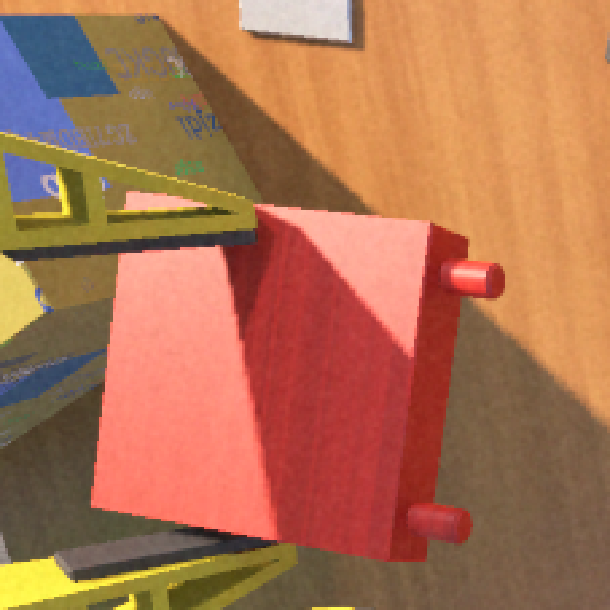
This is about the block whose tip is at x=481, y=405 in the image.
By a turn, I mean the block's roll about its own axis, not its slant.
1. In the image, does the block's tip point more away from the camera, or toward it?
toward
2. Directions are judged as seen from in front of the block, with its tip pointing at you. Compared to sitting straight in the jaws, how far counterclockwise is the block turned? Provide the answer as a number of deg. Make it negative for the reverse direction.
-20
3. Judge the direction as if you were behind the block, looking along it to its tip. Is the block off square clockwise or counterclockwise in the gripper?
counterclockwise
